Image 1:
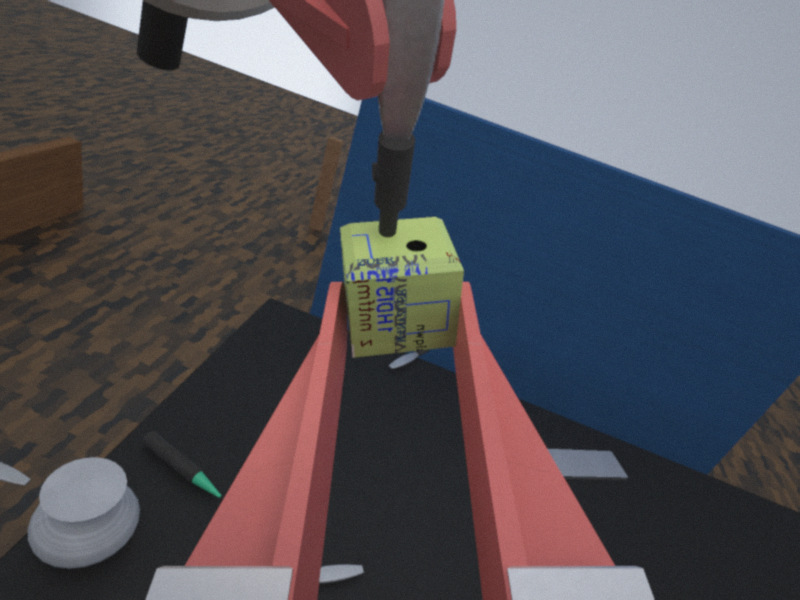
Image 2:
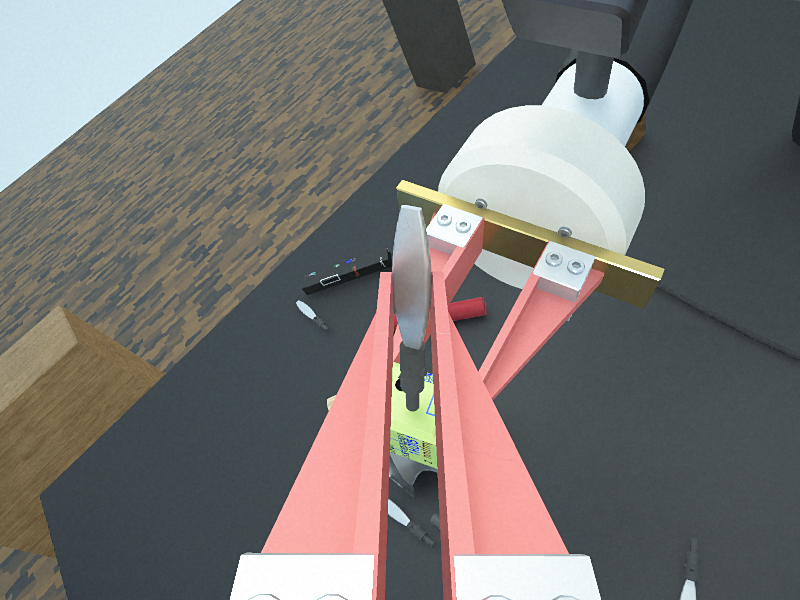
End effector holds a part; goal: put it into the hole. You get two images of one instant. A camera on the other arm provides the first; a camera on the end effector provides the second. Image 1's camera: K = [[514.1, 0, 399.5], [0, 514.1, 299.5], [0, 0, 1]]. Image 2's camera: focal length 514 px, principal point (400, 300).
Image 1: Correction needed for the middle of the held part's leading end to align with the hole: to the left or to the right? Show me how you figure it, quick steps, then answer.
Tip at (387, 231), hole at (416, 245)
Gap along the axis ≈ 0.6 mm
Pushed straight in, it lands at (387, 233)
Its miss has a component of 29.3 px to the left
Scale that way ≈ 4.65 px/mm
Offset = 29.3 / 4.65 = 6.3 mm
Answer: right

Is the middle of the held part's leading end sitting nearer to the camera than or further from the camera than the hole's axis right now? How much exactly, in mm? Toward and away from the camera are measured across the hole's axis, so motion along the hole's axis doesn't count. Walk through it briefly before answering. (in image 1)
Image 1: tip at (387, 231), hole at (416, 245)
Image 2: tip at (412, 406), hole at (402, 384)
Let g be the gap along the axis, d the offset away from image 1's camera, and s the offset to the right in image 1
s ≈ -6.3 mm
In image 1 it looks 3.0 mm out along the axis: 0.84 g + 0.55 d + 0.02 s = 3.0
In image 2 it looks -6.6 mm out along the axis: 0.44 g - 0.7 d + 0.57 s = -6.6
Solving: g = 0.6 mm, d = 4.7 mm
Answer: 4.7 mm further

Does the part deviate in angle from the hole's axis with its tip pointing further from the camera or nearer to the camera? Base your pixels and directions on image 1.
further

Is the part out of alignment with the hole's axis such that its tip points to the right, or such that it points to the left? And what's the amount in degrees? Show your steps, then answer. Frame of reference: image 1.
Tip at (387, 231)
30 mm back along its center line: (399, 110)
If it were straight, that would be at (385, 88)
The difference has a component of 15.4 px to the right
At about 5.69 px/mm, that's 15.4 / 5.69 = 2.7 mm
Its rear end leans asin(2.7 / 30) = 5° that way, so its tip points to the left
Answer: 5° left
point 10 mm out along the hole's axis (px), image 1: (417, 203)
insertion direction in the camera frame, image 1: [0.00, 0.78, 0.63]
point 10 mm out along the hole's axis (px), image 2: (399, 369)
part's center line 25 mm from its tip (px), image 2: (412, 343)
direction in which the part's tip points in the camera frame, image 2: [0.02, 0.78, 0.63]
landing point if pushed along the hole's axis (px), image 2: (412, 407)

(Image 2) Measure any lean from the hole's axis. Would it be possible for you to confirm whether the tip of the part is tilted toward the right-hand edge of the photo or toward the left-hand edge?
It is tilted toward the left-hand edge.

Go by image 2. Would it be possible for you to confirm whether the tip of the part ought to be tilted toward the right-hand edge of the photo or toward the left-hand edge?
It ought to be tilted toward the right-hand edge.

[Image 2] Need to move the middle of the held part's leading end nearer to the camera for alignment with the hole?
no

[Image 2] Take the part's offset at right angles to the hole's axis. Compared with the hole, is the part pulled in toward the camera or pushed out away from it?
Pulled in
